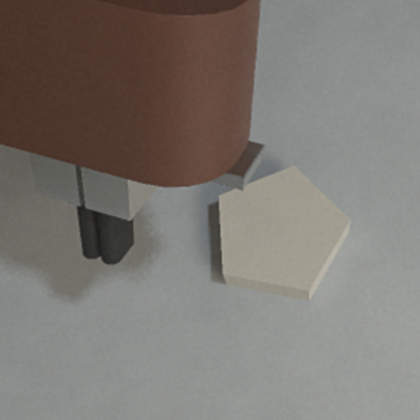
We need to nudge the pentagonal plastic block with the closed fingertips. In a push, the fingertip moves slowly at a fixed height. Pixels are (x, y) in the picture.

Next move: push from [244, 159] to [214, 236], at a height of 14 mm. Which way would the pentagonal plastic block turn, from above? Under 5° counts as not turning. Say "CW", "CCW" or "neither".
CCW
